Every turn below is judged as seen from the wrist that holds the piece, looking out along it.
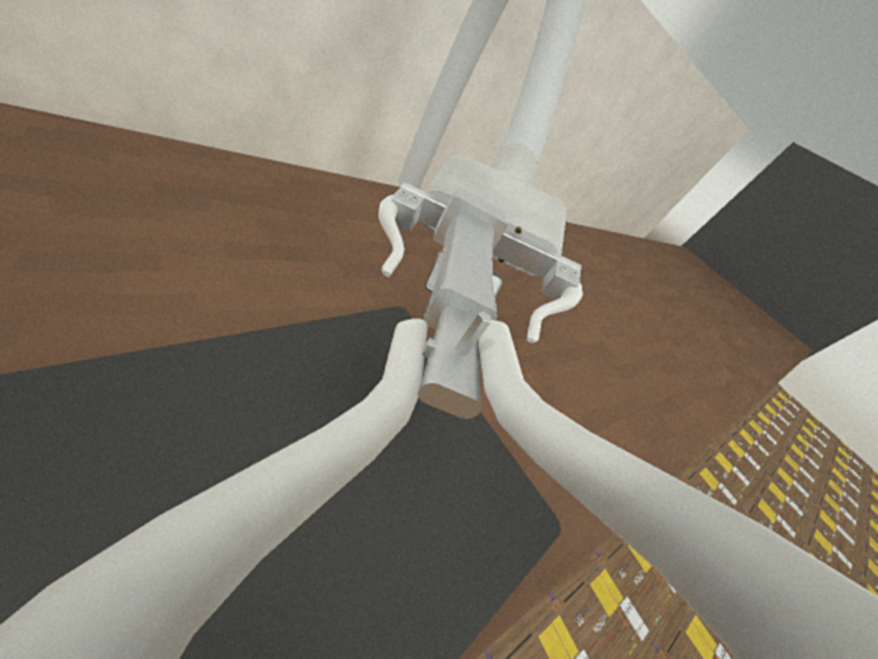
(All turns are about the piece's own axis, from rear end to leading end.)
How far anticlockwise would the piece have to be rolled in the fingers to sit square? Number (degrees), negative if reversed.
26
